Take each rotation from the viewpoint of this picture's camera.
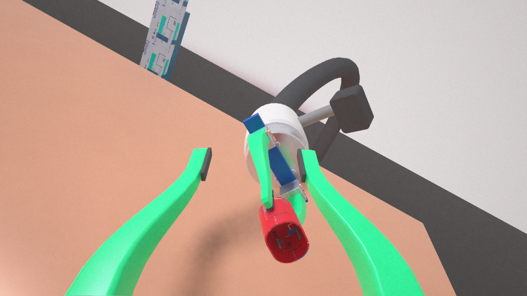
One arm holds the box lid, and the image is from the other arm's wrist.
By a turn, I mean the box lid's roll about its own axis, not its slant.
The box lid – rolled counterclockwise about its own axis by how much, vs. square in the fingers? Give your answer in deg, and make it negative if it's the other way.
-4.6
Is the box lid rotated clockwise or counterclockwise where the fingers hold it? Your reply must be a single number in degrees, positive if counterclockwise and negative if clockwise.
-4.6
